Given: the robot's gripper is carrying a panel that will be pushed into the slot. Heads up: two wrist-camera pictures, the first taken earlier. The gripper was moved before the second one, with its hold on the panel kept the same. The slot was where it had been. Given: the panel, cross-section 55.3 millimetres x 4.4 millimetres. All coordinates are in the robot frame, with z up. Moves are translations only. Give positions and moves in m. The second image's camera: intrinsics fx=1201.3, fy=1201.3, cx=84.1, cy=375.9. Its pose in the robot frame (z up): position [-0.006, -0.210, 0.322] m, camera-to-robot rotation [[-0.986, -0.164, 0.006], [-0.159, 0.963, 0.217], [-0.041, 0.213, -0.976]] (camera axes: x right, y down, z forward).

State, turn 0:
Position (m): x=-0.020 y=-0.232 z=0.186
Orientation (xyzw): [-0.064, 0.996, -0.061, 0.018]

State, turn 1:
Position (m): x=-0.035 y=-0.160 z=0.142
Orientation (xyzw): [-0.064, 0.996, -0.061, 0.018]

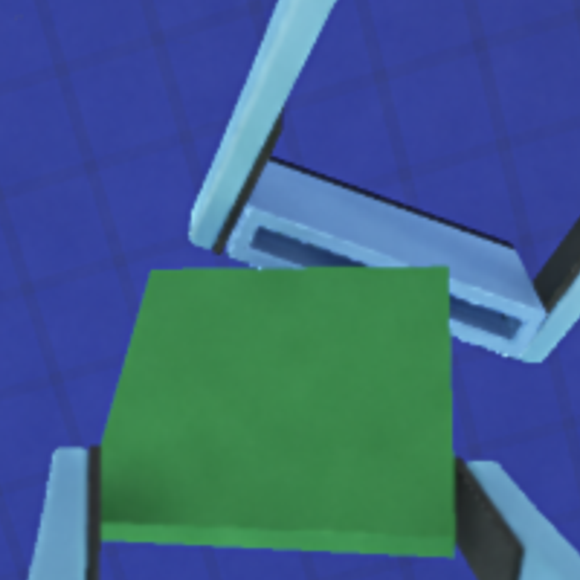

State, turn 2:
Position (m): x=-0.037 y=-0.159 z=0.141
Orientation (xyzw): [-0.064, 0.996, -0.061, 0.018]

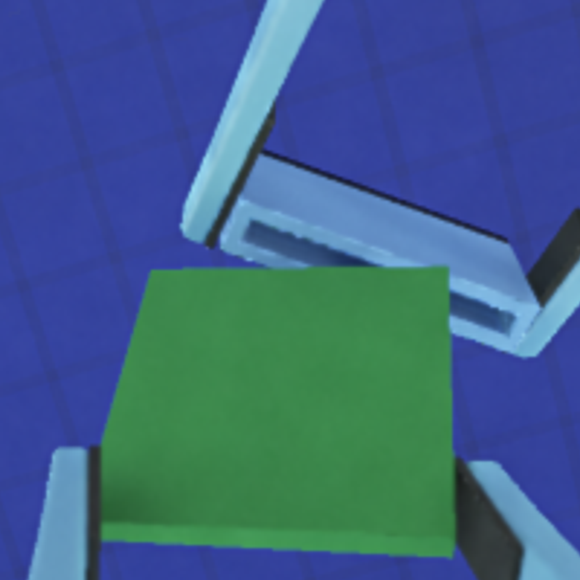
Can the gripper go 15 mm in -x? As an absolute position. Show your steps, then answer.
Now at x=-0.037 y=-0.159 z=0.141
Move by x=-0.015 y=0.000 z=0.000
x: -0.037 - 0.015 = -0.052
y: -0.159 + 0.000 = -0.159
z: 0.141 + 0.000 = 0.141
Answer: x=-0.052 y=-0.159 z=0.141
